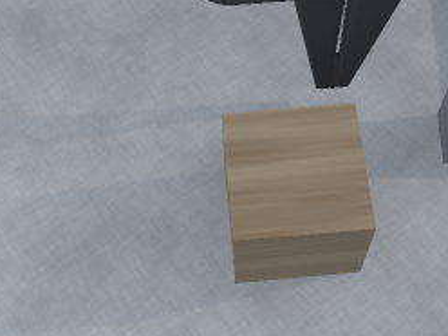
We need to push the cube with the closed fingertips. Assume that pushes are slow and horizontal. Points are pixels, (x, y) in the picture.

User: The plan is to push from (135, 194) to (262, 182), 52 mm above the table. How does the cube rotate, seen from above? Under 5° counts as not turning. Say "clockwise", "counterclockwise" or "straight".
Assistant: straight
